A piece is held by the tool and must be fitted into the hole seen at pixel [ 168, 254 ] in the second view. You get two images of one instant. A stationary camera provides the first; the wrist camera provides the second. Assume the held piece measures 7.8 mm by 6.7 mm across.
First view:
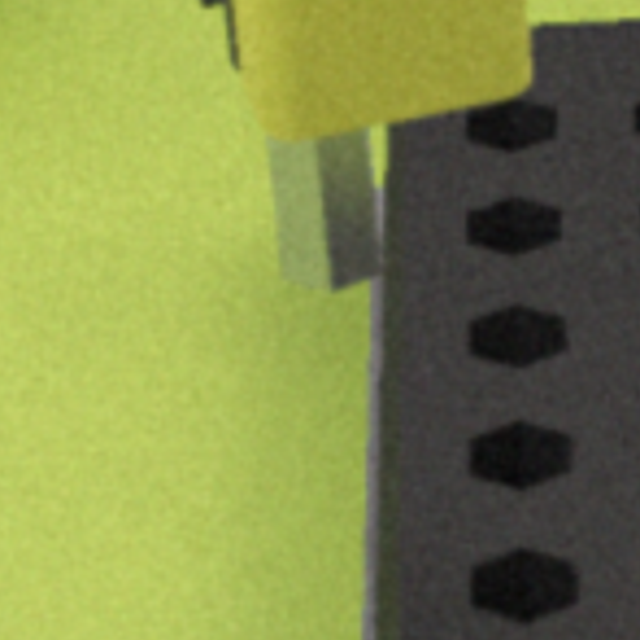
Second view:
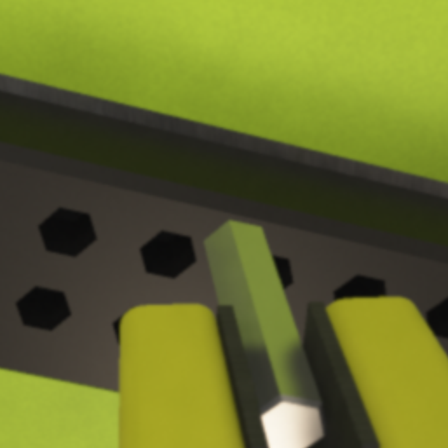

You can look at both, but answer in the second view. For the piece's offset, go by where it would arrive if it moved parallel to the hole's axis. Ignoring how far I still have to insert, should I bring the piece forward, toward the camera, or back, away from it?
I should bring it back.
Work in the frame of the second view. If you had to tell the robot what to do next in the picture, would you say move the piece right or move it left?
I'd say move it left.
